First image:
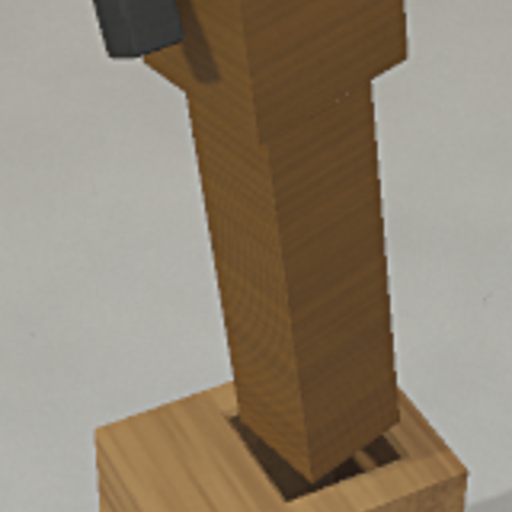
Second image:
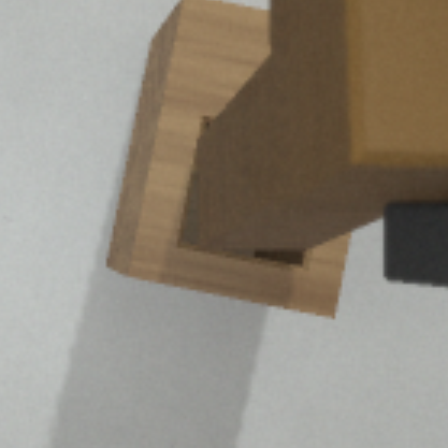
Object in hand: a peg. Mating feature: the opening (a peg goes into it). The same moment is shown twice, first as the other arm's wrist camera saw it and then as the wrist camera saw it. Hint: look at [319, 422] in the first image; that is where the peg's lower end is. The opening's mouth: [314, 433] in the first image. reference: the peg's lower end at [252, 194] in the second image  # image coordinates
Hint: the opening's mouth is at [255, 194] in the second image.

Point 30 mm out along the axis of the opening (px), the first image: [318, 298]
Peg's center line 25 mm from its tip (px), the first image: [306, 316]
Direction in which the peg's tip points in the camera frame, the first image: [0.08, 0.77, 0.64]
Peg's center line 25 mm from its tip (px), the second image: [285, 170]
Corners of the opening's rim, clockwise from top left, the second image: [206, 122], [327, 146], [303, 267], [182, 242]
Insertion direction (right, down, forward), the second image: [0.00, 0.03, 1.00]
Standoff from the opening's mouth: 4 mm
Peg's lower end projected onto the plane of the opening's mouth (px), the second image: [248, 195]
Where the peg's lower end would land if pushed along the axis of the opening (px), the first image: [319, 437]

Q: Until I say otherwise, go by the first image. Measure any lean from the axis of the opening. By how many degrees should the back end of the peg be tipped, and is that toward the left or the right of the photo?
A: 6°, toward the right.

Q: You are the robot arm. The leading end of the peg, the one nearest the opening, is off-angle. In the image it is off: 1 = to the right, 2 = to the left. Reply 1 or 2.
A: 1

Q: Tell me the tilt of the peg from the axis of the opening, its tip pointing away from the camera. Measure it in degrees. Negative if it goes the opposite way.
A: 4

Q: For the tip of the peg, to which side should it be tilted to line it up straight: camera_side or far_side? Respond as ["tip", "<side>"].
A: ["tip", "camera_side"]

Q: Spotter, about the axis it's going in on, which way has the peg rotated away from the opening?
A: Counterclockwise

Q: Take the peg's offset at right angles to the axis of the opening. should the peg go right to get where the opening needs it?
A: no

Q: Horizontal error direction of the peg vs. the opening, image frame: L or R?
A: R

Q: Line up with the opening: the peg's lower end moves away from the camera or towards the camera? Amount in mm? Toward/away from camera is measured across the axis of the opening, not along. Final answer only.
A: Away, 1 mm
